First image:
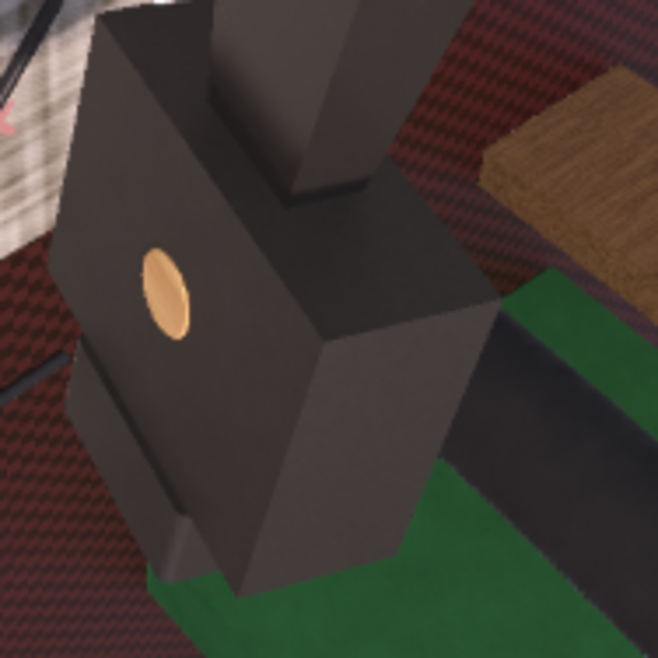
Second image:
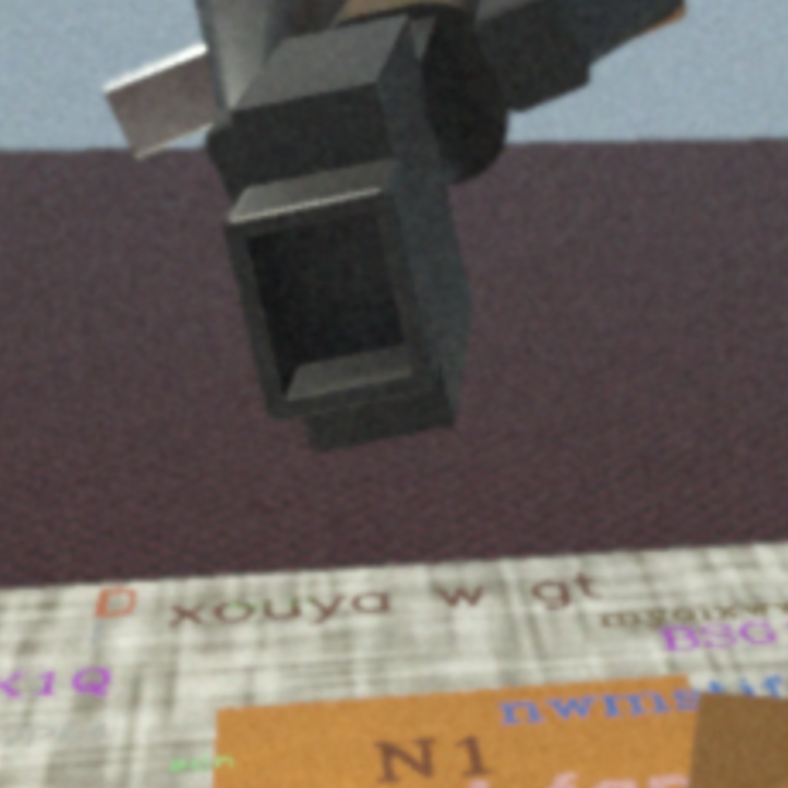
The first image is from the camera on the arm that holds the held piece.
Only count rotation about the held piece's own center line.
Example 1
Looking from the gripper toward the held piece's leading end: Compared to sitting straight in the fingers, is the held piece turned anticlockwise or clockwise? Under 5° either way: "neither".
anticlockwise
